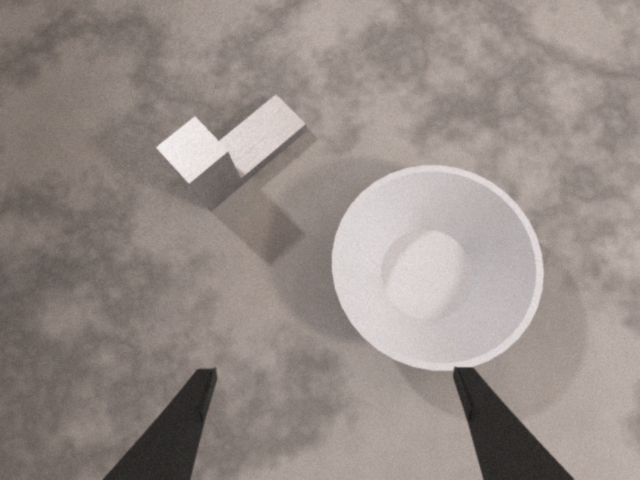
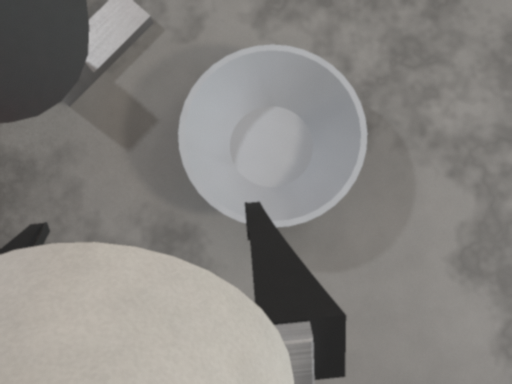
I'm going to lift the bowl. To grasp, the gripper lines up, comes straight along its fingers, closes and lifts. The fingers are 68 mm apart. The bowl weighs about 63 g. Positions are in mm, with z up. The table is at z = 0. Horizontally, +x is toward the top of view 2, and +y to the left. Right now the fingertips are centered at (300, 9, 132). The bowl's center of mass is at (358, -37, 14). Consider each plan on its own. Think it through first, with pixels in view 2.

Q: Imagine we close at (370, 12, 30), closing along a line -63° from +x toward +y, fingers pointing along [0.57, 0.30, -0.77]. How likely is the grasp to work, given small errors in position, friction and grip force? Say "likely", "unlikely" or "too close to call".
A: Open fingertips: (131, 140) and (239, 86)
Their height above the table: 30 mm
Way in: clear.
The fingers overlap it by 5 mm from their tips.
They meet a corner or a slope.
That's too steep for friction to hold.
Answer: unlikely

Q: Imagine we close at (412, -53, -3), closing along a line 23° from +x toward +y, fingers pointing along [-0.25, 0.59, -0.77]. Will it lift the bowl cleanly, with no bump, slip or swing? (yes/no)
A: Open fingertips: (274, 21) and (317, 113)
Their height above the table: -3 mm
Way in: a finger hits the table at (324, 110).
Answer: no
